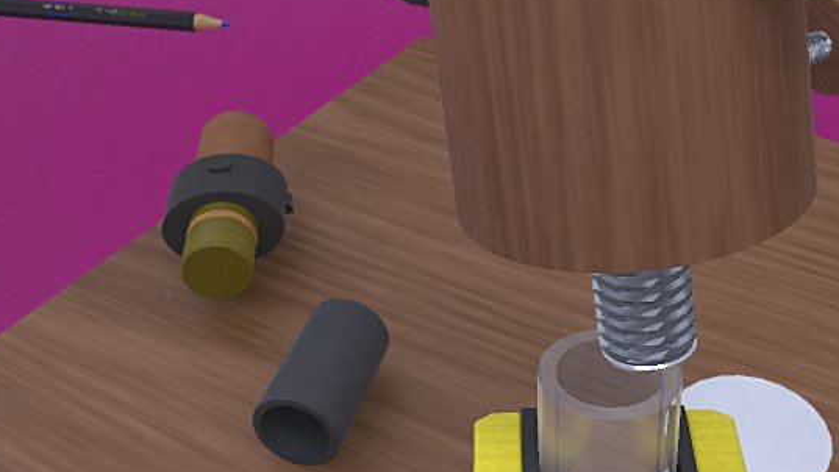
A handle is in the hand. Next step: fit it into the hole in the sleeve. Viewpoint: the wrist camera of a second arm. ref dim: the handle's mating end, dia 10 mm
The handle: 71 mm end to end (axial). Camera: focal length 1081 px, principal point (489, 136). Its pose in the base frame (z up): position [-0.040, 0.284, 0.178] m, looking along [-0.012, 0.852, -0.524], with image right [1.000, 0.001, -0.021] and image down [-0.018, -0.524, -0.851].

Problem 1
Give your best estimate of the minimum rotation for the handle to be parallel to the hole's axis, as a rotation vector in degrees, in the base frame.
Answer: [5, 7, -1]
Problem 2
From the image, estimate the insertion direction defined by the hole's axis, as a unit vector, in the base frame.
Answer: [0.00, -0.10, -1.00]
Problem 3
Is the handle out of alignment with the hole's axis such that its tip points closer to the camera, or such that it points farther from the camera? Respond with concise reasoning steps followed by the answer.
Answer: If it were straight, the handle would be seen about 53° from end-on
It's seen about 58° from end-on
Its rear end leans 58 - 53 = 5° farther from the camera, so its tip points closer to the camera
Answer: closer
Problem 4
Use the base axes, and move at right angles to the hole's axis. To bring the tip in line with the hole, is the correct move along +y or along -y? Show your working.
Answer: Move right ≈ -3.9 mm, along [0.99, -0.13, 0.02]
Move farther from the camera ≈ 0.4 mm, along [0.14, 0.99, -0.09]
y: -3.9 × -0.13 + 0.4 × 0.99 = 0.9 mm
Answer: +y
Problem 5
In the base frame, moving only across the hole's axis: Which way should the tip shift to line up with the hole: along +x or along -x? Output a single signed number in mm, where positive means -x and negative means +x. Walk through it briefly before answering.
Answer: Move right ≈ -3.9 mm, along [0.99, -0.13, 0.02]
Move farther from the camera ≈ 0.4 mm, along [0.14, 0.99, -0.09]
x: -3.9 × 0.99 + 0.4 × 0.14 = -3.8 mm
Answer: 3.8
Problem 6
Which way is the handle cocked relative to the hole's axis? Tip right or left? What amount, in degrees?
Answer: right, 7°
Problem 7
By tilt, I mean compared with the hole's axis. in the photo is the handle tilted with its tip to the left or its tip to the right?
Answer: right
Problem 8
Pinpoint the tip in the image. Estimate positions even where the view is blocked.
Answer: (648, 347)
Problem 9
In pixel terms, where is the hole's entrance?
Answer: (609, 371)
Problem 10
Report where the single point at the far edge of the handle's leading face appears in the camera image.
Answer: (649, 322)
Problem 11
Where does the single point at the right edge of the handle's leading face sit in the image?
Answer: (697, 345)
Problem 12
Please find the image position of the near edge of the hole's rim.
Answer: (607, 407)
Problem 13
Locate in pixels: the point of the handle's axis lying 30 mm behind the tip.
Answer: (620, 65)
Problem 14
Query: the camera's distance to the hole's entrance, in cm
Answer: 11.5 cm
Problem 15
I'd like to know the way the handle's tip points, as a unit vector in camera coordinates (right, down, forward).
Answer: [0.14, 0.93, 0.35]
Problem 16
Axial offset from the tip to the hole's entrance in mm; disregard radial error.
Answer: 3.6 mm
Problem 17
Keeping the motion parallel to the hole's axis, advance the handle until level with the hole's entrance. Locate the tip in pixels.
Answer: (647, 376)
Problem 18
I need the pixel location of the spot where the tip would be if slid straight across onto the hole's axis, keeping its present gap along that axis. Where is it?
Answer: (610, 343)
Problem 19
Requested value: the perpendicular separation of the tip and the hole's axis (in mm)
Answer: 3.9 mm
